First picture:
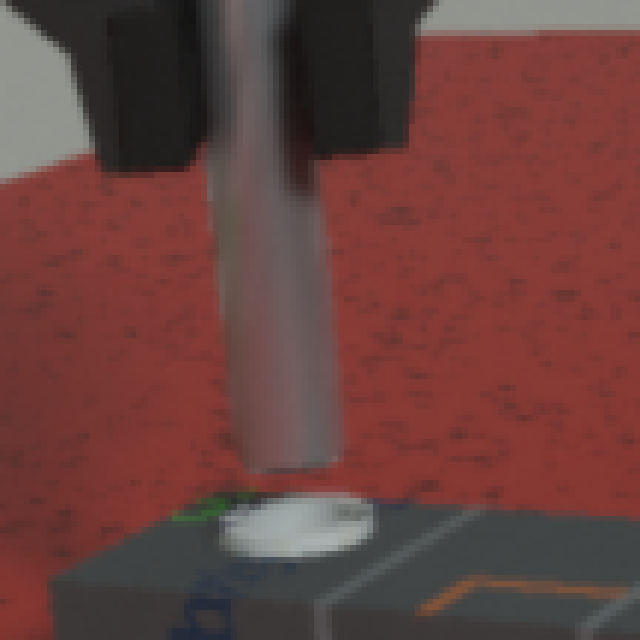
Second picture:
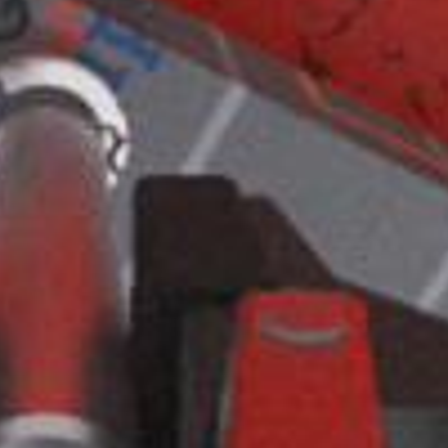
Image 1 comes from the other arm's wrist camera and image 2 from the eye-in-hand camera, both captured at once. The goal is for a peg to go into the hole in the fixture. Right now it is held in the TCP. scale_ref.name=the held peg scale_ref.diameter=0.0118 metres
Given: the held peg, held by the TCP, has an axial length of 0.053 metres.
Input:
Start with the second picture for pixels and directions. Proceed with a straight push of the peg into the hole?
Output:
Yes. It's lined up and straight, so guide it straight in.
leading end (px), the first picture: (291, 460)
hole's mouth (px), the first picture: (295, 516)
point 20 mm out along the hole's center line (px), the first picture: (278, 331)
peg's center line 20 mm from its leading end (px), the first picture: (273, 274)
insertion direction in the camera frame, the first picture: [0.10, 0.96, 0.27]
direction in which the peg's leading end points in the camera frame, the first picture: [0.10, 0.96, 0.27]
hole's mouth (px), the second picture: (43, 141)
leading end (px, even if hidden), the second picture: (44, 164)
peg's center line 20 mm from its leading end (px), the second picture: (44, 257)
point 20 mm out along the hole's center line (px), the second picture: (43, 225)
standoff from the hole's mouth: 6 mm
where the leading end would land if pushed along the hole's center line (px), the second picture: (44, 141)
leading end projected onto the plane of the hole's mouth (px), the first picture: (296, 516)
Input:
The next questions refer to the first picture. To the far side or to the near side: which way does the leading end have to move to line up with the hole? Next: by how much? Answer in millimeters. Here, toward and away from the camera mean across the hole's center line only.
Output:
0 mm
